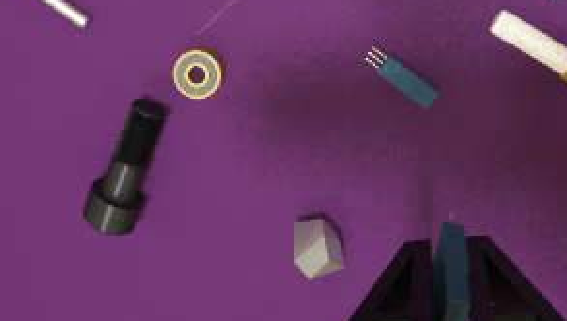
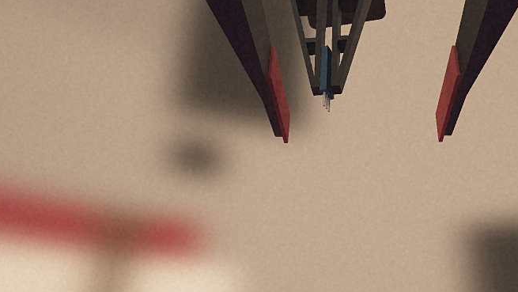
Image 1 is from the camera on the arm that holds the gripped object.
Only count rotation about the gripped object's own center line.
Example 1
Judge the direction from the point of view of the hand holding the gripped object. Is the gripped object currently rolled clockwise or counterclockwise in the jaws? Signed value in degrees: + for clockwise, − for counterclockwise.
15.8
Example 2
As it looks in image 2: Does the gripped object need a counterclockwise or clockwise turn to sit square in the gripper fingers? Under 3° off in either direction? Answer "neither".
Clockwise
